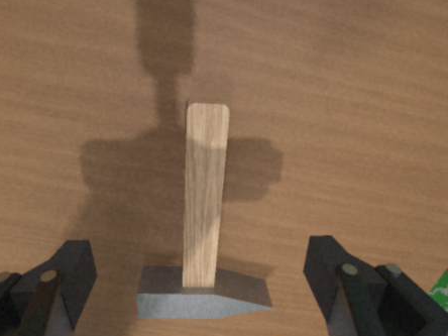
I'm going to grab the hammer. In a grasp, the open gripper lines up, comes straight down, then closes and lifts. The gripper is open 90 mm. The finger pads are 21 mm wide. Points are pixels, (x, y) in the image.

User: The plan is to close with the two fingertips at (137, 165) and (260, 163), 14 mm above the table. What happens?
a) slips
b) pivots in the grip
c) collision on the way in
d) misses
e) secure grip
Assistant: b
